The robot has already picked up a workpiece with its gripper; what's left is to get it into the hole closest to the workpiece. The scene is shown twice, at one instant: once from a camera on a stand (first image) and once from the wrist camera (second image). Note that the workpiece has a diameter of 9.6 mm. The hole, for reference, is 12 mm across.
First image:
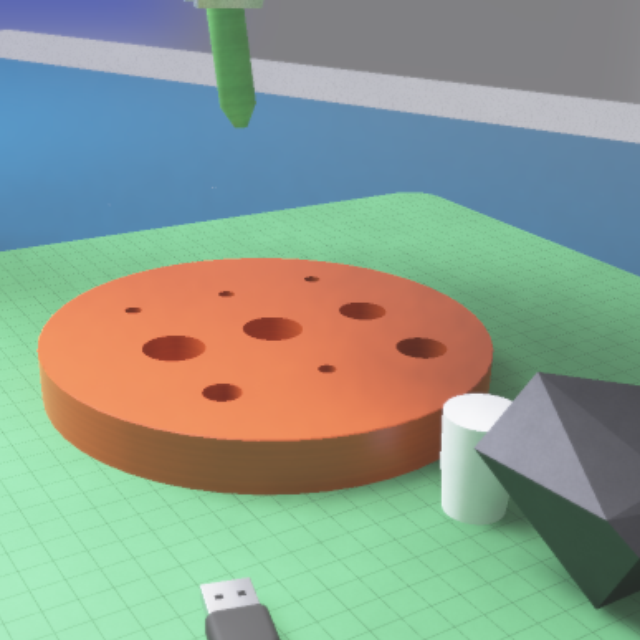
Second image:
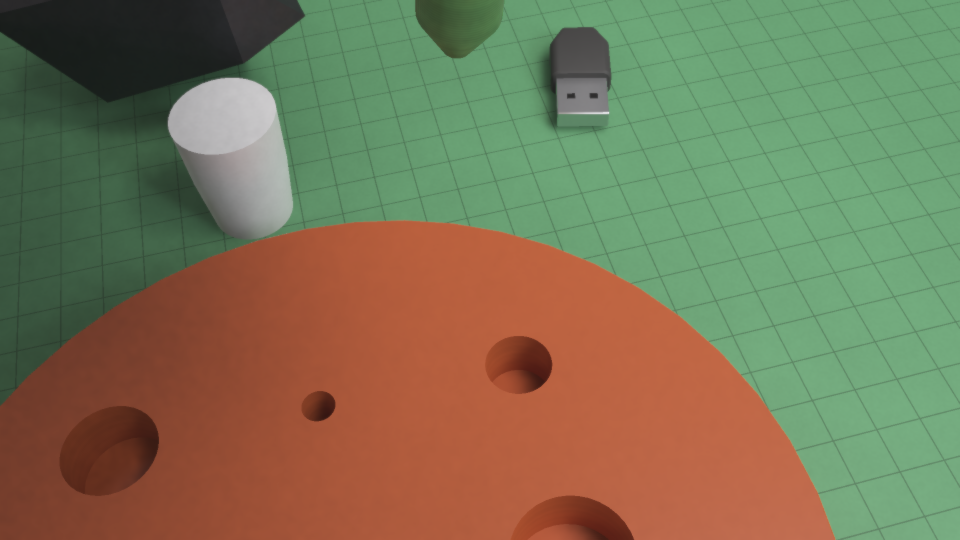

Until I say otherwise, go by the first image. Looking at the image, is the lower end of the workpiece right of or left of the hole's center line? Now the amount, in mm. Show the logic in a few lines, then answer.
Bottom at (241, 127), hole at (222, 392)
Gap along the axis ≈ 76.2 mm
Pushed straight in, it lands at (242, 385)
Its miss has a component of 20.5 px right
Scale that way ≈ 3.38 px/mm
Offset = 20.5 / 3.38 = 6.1 mm
Answer: 6.1 mm right
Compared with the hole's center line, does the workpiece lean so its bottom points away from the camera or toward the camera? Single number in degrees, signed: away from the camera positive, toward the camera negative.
-5
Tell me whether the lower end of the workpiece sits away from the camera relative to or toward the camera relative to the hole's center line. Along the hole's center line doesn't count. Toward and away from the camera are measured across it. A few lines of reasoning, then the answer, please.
The first image: bottom at (241, 127), hole at (222, 392)
The second image: bottom at (456, 47), hole at (518, 364)
Let g be the gap along the axis, d the offset away from the first image's camera, and s the offset to the right in the first image
s ≈ 6.0 mm
In the first image it looks 70.3 mm out along the axis: 0.89 g + 0.45 d - 0.01 s = 70.3
In the second image it looks 36.0 mm out along the axis: 0.51 g - 0.84 d + 0.18 s = 36.0
Solving: g = 76.6 mm, d = 4.9 mm
Answer: Away
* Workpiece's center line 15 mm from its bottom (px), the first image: (233, 68)
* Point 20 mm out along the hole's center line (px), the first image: (221, 329)
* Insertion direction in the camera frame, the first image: [-0.03, 0.89, 0.45]
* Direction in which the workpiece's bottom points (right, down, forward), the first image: [0.11, 0.92, 0.37]
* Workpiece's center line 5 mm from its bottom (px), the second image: (458, 16)
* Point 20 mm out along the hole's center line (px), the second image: (518, 300)
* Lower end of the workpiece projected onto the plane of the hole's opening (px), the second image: (479, 380)
